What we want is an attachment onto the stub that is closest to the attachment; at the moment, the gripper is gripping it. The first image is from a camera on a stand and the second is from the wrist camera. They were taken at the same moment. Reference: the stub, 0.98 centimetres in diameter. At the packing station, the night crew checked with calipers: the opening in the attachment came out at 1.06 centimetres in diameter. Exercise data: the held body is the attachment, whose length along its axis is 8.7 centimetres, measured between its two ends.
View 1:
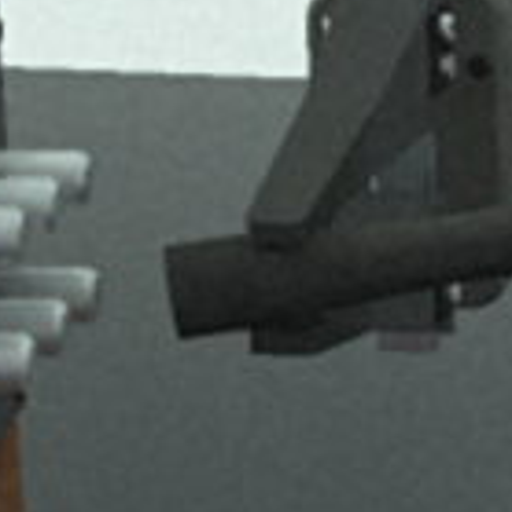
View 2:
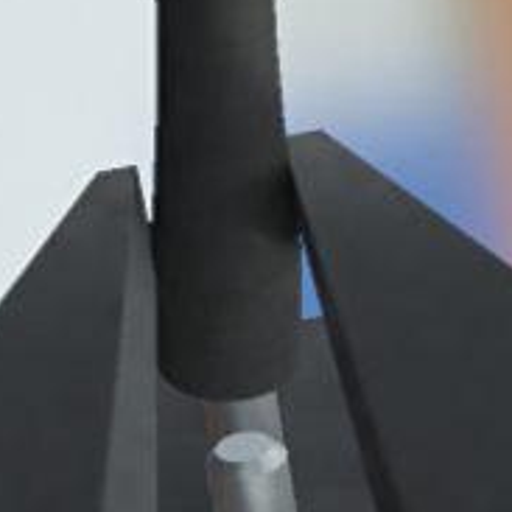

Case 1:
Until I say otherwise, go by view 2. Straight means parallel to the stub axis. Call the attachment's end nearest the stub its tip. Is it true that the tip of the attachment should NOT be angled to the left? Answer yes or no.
yes

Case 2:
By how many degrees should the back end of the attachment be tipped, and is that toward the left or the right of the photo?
6°, toward the left.

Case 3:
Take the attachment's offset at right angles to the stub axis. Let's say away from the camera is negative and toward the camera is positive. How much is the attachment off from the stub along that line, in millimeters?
+2 mm

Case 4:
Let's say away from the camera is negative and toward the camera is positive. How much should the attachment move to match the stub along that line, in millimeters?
-2 mm

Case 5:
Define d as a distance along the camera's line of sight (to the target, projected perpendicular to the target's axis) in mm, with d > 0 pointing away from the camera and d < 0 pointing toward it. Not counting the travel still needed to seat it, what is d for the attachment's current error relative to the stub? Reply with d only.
-2

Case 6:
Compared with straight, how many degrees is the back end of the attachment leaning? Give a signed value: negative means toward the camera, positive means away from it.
-11°

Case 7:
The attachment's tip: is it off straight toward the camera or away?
Away, by 11°.

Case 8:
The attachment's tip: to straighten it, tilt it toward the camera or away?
Toward, by 11°.
